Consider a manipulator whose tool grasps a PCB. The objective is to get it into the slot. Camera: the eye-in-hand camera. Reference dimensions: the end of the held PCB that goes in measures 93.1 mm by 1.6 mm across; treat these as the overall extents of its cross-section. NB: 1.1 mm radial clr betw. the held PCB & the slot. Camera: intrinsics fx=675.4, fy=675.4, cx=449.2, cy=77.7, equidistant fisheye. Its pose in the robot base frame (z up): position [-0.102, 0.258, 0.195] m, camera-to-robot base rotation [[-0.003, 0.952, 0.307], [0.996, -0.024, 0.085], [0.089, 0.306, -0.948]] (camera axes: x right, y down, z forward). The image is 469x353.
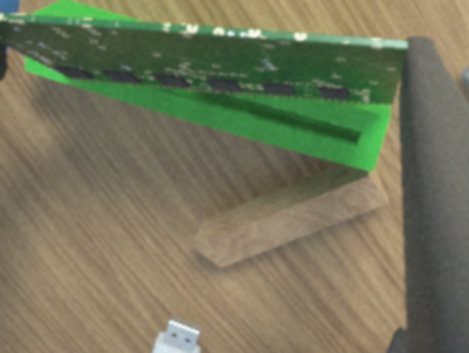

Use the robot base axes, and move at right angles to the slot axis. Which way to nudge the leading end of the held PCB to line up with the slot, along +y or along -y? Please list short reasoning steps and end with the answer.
Move right ≈ -8.6 mm, along [0.00, 1.00, 0.00]
Move down in the image ≈ 0.6 mm, along [1.00, 0.00, 0.00]
y: -8.6 × 1.0 + 0.6 × 0.0 = -8.6 mm
Answer: -y

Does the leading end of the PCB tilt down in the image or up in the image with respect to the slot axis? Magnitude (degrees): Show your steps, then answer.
Leading end at (224, 90)
50 mm back along its center line: (176, 44)
If it were straight, that would be at (171, 168)
The difference has a component of 114.6 px up in the image
At about 4.66 px/mm, that's 114.6 / 4.66 = 24.6 mm
Its back end leans asin(24.6 / 50) = 29° that way, so its leading end points down in the image
Answer: 29° down

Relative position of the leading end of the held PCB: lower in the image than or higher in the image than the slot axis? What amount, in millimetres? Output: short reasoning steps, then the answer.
Leading end at (224, 90), slot at (195, 92)
Gap along the axis ≈ 0.6 mm
Pushed straight in, it lands at (224, 89)
Its miss has a component of 2.0 px up in the image
Scale that way ≈ 3.46 px/mm
Offset = 2.0 / 3.46 = 0.6 mm
Answer: 0.6 mm higher

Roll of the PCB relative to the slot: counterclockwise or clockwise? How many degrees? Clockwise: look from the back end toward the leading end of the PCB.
12° counterclockwise

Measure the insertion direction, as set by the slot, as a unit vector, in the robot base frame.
[0.00, 0.00, -1.00]

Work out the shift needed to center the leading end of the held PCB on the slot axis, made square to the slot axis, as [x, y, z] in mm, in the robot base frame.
[0.6, -8.6, 0.0]

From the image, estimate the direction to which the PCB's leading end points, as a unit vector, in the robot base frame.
[0.49, -0.05, -0.87]

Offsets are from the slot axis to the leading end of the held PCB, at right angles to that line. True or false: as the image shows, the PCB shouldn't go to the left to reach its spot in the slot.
False

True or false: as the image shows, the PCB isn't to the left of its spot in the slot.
True
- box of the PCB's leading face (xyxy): [78, 75, 384, 105]
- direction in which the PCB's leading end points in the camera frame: [-0.13, 0.20, 0.97]
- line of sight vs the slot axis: 25°
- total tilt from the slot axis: 30°
